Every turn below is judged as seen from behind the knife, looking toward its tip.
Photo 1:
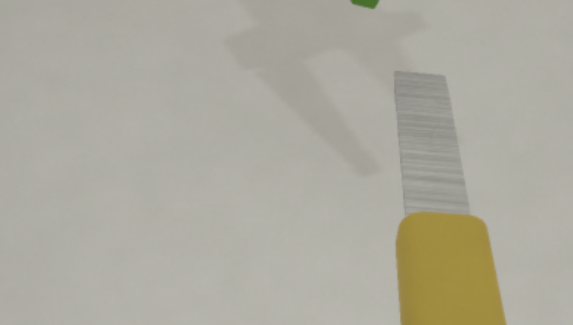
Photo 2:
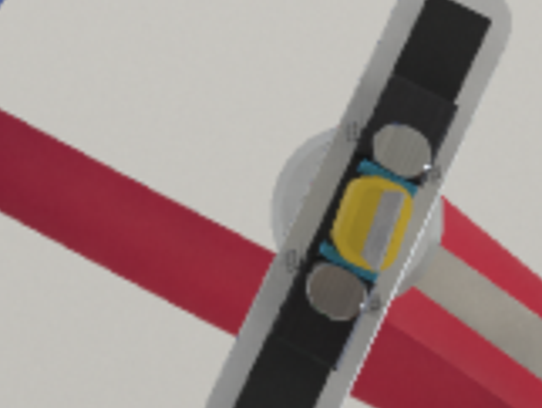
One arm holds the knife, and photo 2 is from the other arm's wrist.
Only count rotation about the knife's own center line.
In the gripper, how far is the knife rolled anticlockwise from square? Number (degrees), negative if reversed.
-6
